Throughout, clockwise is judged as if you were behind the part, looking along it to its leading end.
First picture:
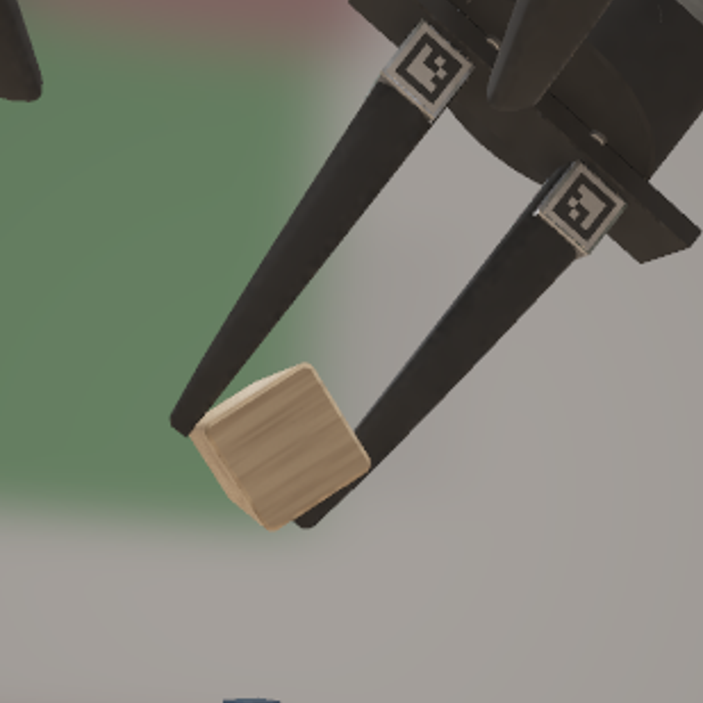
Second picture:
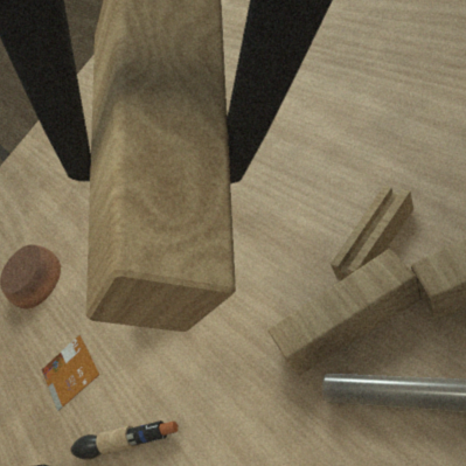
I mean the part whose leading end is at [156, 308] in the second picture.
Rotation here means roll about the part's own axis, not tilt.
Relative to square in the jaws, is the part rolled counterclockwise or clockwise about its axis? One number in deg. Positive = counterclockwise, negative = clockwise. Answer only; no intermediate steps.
19
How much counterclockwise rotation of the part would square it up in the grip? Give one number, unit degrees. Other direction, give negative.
-19
